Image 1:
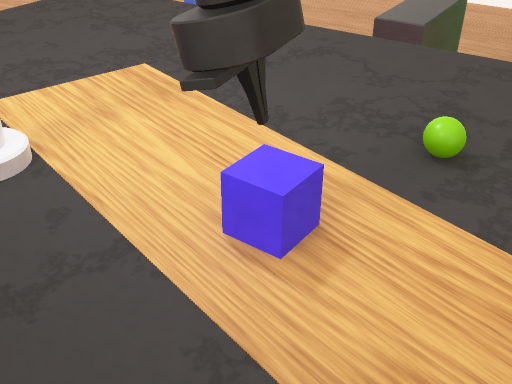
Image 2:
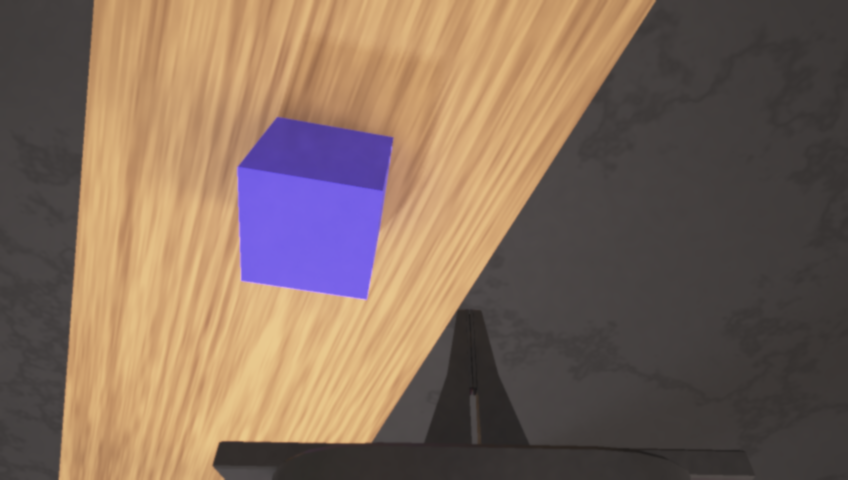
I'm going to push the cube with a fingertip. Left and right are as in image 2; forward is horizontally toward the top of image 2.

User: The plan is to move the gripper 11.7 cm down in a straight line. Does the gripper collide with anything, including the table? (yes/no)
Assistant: yes
